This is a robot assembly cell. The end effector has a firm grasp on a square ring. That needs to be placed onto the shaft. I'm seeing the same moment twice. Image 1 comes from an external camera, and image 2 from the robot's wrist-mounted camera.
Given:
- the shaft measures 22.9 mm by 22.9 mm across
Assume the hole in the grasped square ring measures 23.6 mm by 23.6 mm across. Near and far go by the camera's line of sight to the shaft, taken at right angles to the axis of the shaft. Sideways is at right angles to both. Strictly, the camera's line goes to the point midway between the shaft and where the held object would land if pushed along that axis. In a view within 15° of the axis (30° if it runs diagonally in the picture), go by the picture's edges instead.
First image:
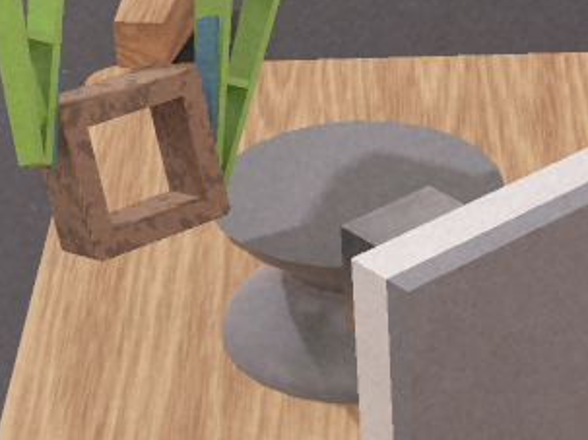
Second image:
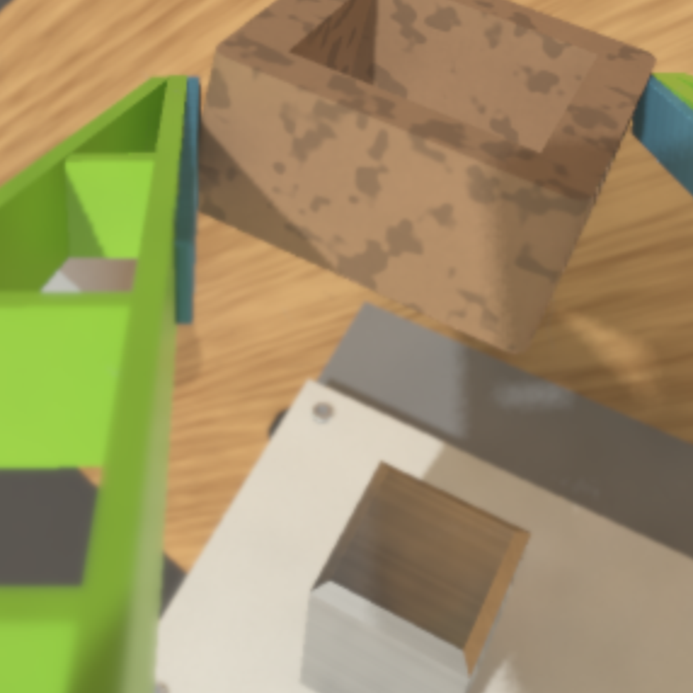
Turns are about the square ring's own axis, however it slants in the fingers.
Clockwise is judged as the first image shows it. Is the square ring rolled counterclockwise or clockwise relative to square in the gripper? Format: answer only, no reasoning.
Counterclockwise
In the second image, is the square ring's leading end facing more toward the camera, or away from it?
Away
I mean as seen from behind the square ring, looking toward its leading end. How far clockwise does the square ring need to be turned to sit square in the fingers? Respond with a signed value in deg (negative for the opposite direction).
-27.0
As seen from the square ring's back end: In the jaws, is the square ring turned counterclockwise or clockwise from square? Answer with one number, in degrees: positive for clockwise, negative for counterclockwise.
27.0
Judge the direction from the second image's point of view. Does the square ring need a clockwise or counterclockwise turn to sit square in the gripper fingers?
Counterclockwise
